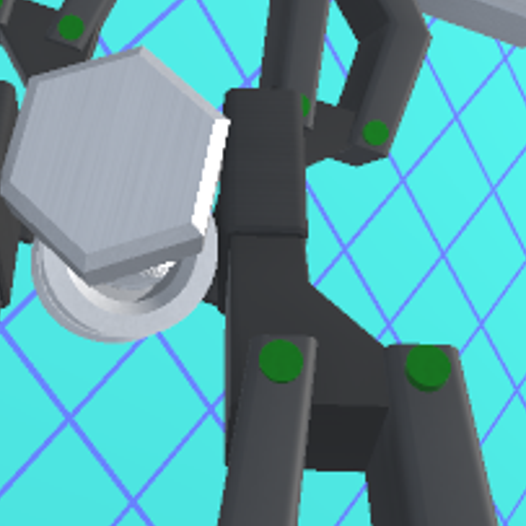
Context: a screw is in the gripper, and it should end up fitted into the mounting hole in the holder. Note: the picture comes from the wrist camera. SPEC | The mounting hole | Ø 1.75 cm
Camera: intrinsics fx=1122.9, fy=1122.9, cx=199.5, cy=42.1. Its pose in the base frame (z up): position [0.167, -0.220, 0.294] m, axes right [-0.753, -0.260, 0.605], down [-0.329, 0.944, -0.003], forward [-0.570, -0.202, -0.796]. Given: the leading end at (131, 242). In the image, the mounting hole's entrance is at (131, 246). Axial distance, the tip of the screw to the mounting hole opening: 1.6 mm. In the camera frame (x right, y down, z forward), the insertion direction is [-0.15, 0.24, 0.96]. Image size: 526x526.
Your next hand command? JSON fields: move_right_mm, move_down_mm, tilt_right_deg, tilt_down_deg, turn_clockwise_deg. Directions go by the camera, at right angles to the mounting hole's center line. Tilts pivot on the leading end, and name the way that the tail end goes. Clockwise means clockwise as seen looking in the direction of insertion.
{"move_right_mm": 0.2, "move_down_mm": 0.6, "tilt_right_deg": 8, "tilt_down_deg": 9, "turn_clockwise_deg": 0}

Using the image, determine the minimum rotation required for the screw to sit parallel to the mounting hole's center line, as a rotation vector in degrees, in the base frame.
[-6, -10, 3]
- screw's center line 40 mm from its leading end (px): (118, 173)
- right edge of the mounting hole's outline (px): (185, 246)
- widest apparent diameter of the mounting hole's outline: 111 px
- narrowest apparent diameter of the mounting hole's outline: 108 px
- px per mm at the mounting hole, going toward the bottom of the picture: 6.3
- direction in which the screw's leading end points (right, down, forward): [-0.01, 0.38, 0.92]
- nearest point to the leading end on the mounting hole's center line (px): (132, 245)
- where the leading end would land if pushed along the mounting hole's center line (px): (130, 242)
